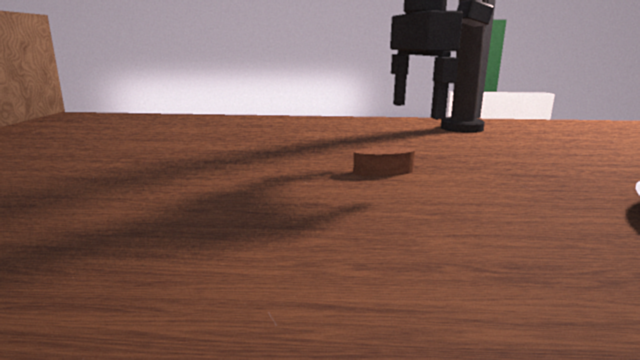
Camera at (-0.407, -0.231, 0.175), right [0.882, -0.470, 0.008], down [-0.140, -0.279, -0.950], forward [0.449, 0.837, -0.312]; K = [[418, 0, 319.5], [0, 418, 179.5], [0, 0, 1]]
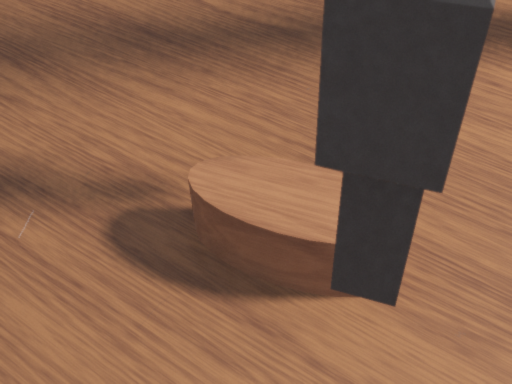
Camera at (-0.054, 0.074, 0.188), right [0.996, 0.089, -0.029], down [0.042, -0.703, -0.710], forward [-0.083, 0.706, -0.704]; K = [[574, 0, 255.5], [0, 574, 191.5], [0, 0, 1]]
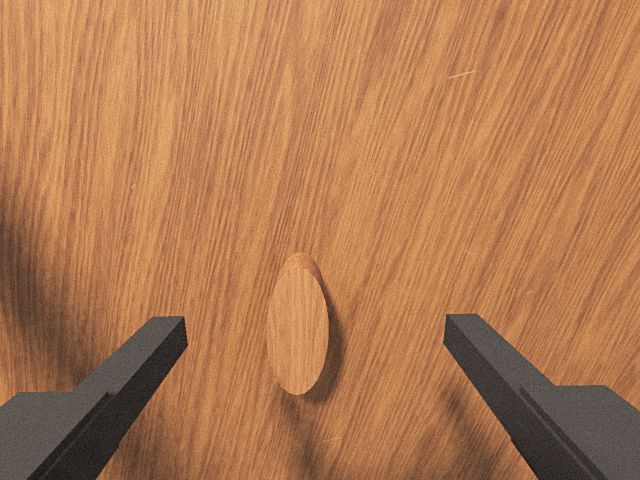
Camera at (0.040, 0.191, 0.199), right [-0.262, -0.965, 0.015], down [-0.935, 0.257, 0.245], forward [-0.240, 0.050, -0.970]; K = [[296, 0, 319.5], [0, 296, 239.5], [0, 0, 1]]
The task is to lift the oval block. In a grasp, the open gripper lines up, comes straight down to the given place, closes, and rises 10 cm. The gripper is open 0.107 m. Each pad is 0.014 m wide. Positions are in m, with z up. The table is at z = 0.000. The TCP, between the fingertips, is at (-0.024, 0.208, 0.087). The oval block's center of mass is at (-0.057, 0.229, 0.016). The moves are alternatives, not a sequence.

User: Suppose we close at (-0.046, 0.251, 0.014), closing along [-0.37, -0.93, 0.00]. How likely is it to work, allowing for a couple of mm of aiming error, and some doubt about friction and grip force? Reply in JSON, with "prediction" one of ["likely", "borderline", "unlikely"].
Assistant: {"prediction": "likely"}

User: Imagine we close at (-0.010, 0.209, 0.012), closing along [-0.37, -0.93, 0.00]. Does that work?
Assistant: No

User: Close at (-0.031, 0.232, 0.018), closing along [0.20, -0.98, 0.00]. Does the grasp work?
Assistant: Yes

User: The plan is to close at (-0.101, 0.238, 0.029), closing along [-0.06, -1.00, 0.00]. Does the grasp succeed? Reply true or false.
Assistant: false

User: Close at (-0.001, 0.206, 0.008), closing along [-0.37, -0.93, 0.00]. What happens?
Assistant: The fingers miss it, and close on air.

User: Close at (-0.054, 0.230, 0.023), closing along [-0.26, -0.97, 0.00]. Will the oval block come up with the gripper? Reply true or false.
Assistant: true

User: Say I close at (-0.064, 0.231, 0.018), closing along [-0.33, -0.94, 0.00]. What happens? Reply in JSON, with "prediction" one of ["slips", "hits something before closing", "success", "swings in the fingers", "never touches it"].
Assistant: {"prediction": "success"}

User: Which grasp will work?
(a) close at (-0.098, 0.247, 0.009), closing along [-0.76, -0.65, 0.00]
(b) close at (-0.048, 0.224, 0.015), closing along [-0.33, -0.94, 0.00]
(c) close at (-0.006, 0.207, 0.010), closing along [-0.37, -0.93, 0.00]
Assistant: (b)

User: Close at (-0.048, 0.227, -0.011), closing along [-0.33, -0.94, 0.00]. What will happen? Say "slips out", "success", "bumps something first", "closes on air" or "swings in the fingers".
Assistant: bumps something first
